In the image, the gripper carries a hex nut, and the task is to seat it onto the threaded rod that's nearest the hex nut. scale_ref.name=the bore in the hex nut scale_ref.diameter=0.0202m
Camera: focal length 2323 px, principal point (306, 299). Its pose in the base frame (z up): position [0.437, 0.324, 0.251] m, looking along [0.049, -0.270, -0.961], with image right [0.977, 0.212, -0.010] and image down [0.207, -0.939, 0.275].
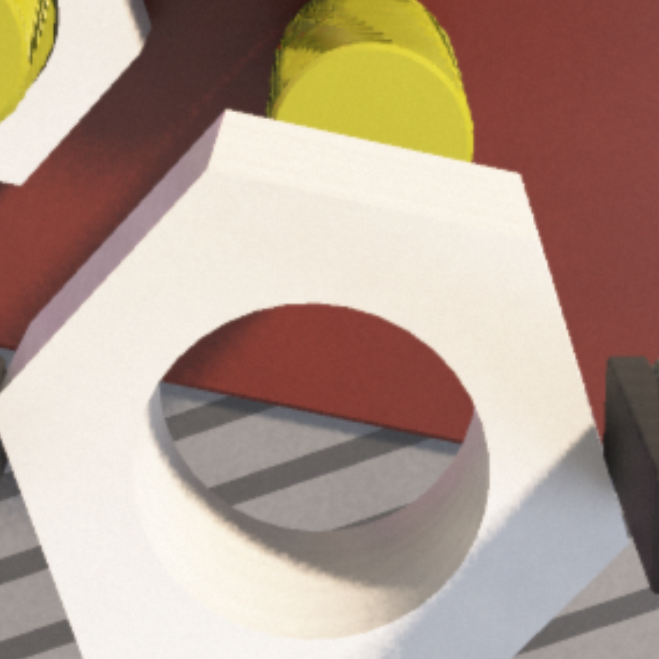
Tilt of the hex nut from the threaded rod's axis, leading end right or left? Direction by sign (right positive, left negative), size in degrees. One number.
1
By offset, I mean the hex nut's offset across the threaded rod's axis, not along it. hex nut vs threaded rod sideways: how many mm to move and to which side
4.4 mm, right
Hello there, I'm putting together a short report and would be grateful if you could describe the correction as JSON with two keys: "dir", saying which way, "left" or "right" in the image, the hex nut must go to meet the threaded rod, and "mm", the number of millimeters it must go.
{"dir": "right", "mm": 4.4}
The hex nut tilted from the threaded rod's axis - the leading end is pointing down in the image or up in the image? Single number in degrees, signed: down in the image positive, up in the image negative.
0
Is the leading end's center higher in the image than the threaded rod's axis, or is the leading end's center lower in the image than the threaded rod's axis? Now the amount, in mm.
Lower, 0.2 mm
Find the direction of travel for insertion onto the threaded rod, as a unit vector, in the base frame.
[0.00, 0.00, -1.00]
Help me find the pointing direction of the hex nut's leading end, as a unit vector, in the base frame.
[0.02, 0.00, -1.00]
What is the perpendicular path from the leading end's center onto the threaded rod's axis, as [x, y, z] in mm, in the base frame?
[4.3, 1.1, 0.0]
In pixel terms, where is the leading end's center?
(317, 382)
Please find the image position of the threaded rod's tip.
(369, 146)
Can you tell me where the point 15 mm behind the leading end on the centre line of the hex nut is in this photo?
(311, 463)
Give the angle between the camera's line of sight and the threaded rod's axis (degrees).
12°
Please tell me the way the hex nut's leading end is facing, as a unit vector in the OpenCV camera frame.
[0.03, -0.27, 0.96]
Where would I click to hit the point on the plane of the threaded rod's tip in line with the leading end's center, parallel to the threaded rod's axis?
(321, 148)
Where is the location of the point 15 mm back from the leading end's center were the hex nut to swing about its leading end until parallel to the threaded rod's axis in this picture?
(316, 463)
